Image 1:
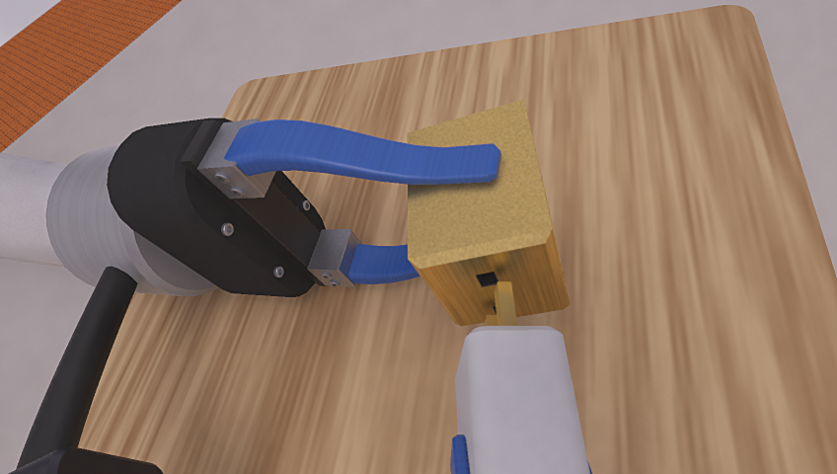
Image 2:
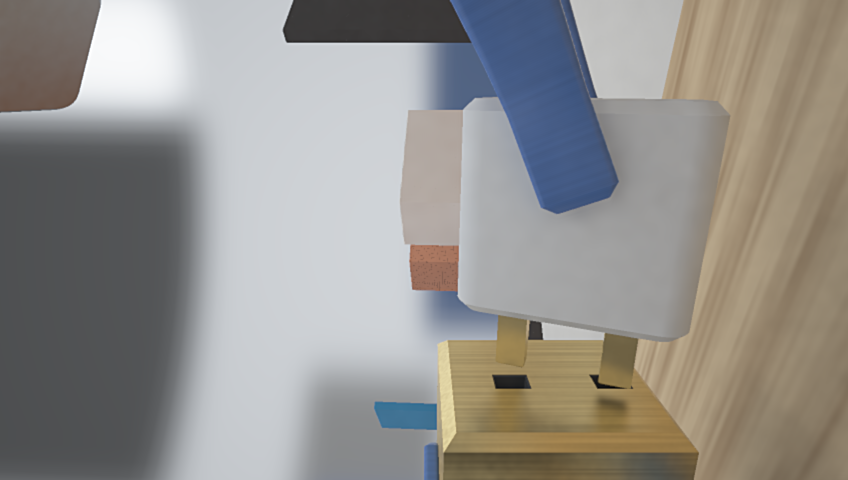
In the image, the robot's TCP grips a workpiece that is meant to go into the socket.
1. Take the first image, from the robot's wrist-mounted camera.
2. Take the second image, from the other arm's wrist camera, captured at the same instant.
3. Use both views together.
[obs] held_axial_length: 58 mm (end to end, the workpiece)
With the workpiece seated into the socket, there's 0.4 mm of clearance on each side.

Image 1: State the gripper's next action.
Turn the workpiece 21.1° anticlockwise, as seen from its rear end. Then guide it straight in.
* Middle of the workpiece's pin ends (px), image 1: (496, 302)
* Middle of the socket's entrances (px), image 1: (495, 295)
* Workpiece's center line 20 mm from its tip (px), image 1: (504, 366)
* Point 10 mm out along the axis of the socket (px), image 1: (499, 325)
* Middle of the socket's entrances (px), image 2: (561, 381)
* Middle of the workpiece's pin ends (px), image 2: (560, 371)
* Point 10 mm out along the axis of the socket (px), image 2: (564, 341)
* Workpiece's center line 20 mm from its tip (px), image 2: (569, 287)
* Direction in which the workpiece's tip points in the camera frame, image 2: [-0.01, 0.95, 0.30]
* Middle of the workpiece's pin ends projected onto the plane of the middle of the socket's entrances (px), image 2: (559, 381)
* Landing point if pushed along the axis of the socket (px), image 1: (495, 295)
